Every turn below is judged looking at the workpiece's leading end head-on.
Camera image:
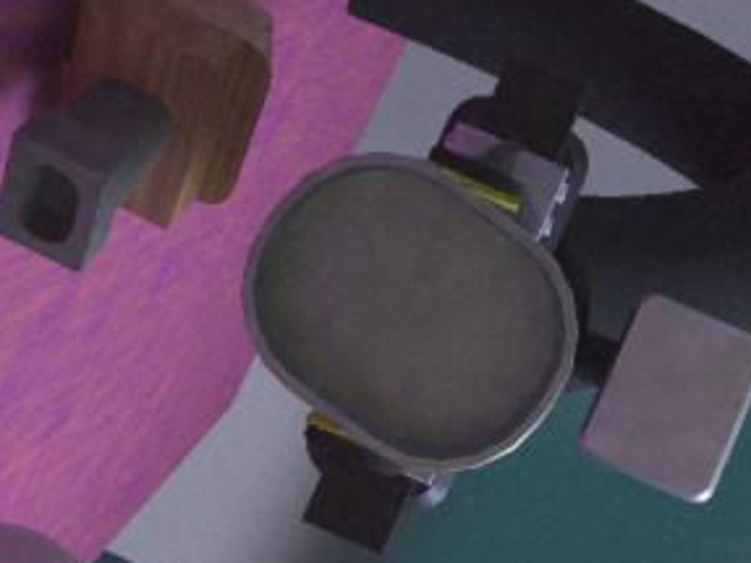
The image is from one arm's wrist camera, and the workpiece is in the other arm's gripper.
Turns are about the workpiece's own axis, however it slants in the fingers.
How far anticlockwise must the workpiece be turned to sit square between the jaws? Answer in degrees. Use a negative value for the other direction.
13
